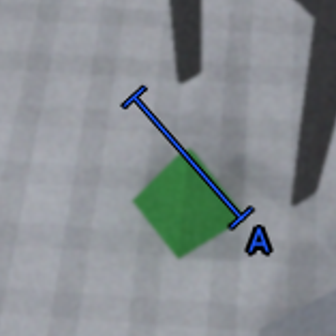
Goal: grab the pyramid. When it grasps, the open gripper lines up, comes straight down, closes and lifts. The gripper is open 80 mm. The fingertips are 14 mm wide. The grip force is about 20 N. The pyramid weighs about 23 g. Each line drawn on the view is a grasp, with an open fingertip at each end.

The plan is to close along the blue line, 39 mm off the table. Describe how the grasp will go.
It's held firmly, and lifts cleanly.
